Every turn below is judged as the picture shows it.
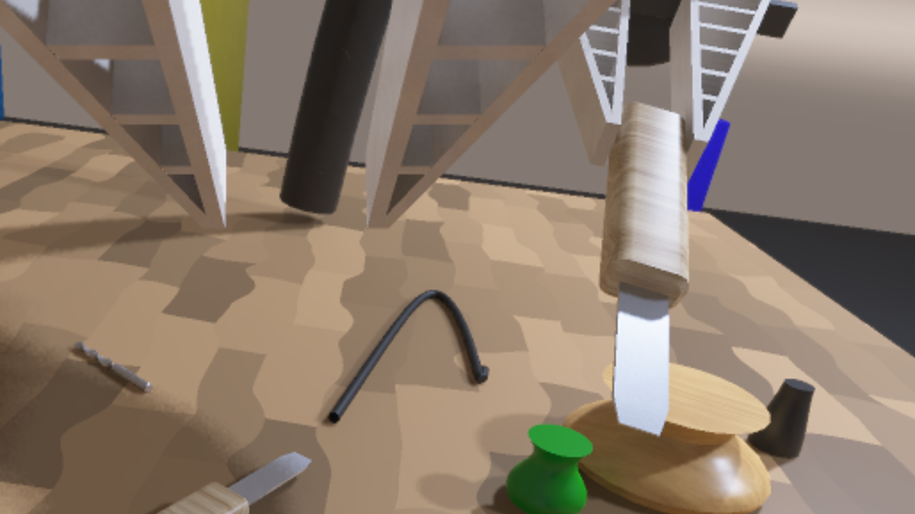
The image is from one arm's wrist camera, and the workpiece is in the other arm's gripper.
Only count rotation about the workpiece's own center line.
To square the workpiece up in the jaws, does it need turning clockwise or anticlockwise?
anticlockwise
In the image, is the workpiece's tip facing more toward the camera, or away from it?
toward
